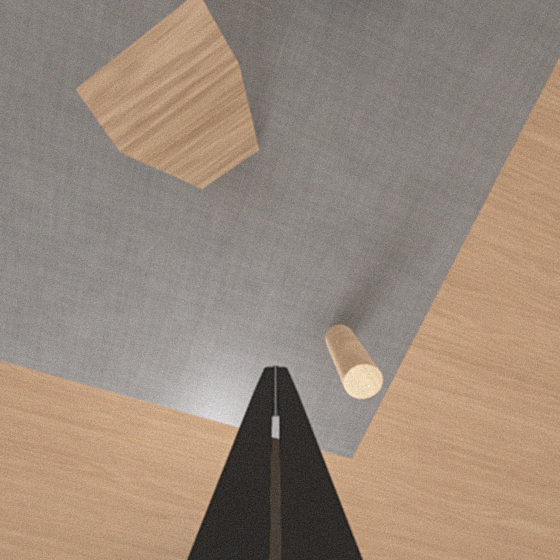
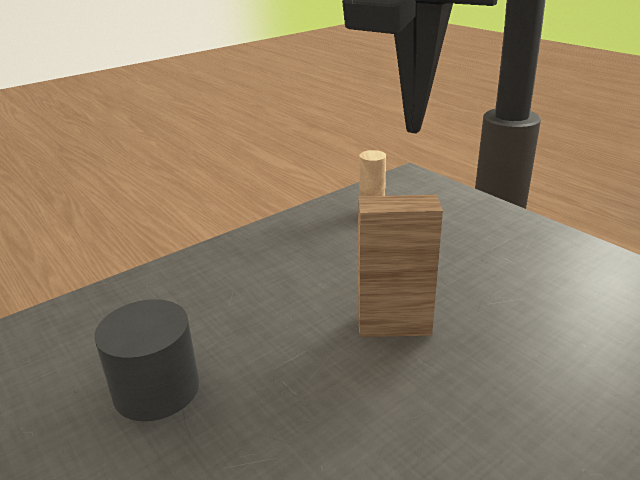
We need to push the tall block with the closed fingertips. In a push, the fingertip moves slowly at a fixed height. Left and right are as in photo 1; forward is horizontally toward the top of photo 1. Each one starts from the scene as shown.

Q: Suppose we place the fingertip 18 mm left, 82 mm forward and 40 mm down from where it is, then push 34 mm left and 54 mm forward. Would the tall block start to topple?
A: Yes.

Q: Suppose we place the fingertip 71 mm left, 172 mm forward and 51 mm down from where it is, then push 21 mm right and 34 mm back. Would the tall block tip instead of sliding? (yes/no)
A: yes

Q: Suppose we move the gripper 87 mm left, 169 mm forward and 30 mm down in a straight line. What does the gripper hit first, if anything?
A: The tall block
